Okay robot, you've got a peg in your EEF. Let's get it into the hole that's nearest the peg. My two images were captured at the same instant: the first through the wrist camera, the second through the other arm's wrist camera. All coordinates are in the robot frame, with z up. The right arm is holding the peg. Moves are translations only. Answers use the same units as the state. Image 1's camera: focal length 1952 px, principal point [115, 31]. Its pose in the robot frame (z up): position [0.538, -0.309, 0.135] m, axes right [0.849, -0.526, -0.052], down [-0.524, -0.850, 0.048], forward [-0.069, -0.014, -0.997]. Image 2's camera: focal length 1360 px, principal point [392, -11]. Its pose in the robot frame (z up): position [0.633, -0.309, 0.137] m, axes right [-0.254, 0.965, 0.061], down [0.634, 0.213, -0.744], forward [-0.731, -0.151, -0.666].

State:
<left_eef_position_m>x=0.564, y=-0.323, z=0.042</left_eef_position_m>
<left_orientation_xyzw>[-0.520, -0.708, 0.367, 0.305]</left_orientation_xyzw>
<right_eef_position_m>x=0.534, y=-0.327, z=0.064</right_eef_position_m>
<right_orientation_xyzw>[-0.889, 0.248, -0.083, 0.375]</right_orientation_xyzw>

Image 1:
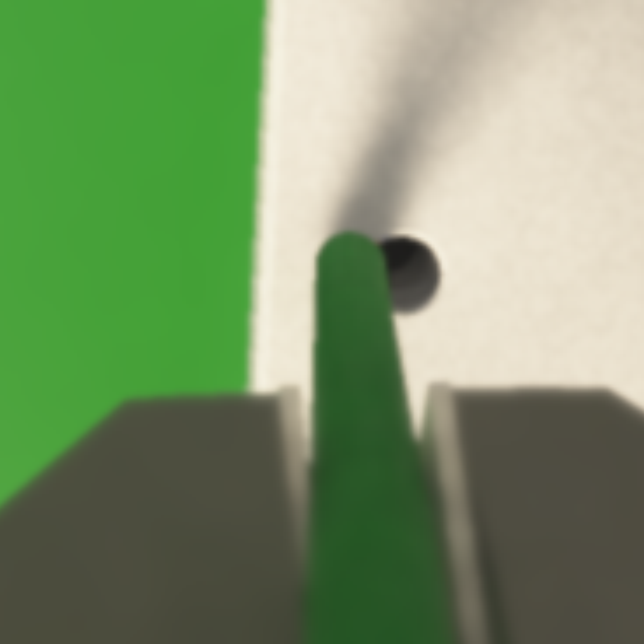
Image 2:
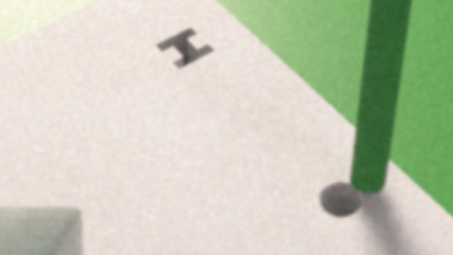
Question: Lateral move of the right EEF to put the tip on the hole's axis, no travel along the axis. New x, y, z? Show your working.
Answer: Now at x=0.534, y=-0.327, z=0.064
Move by x=0.002, y=-0.002, z=0.000
x: 0.534 + 0.002 = 0.536
y: -0.327 - 0.002 = -0.329
z: 0.064 + 0.000 = 0.064
=> x=0.536, y=-0.329, z=0.064

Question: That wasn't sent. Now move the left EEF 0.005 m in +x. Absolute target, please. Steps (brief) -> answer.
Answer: Now at x=0.564, y=-0.323, z=0.042
Move by x=0.005, y=0.000, z=0.000
x: 0.564 + 0.005 = 0.569
y: -0.323 + 0.000 = -0.323
z: 0.042 + 0.000 = 0.042
=> x=0.569, y=-0.323, z=0.042

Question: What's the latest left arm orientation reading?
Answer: [-0.520, -0.708, 0.367, 0.305]
